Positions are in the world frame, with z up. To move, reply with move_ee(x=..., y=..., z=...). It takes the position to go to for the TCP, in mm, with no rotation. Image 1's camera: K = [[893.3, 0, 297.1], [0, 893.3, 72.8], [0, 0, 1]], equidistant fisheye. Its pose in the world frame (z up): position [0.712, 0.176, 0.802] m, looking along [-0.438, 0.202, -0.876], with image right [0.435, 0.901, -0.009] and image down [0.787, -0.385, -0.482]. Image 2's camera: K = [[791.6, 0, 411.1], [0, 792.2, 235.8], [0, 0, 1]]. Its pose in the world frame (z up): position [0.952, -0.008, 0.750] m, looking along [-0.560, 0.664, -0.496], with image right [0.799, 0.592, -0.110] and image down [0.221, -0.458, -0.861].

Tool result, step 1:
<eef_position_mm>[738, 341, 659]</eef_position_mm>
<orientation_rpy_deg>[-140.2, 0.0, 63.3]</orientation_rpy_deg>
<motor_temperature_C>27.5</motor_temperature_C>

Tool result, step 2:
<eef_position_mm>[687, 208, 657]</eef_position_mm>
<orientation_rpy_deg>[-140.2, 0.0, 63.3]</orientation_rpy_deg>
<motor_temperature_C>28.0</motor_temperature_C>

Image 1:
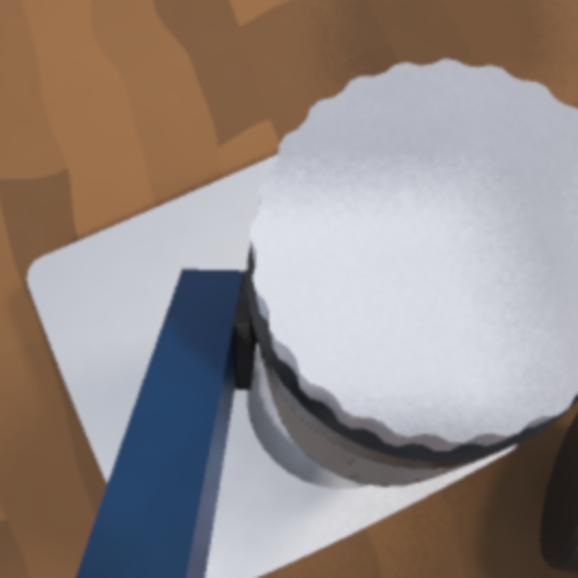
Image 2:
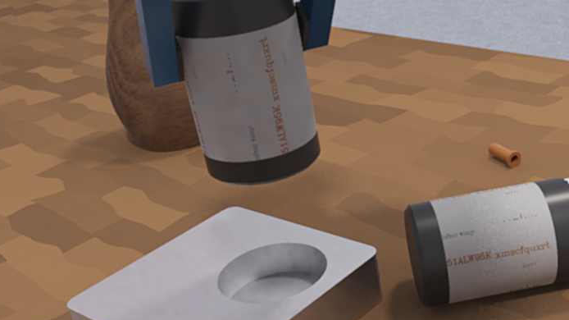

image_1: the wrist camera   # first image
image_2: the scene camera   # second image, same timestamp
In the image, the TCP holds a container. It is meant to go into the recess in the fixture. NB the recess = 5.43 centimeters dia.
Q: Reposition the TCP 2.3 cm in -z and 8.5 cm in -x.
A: move_ee(x=602, y=208, z=634)

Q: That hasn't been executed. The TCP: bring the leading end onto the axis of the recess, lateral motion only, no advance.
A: move_ee(x=681, y=203, z=657)
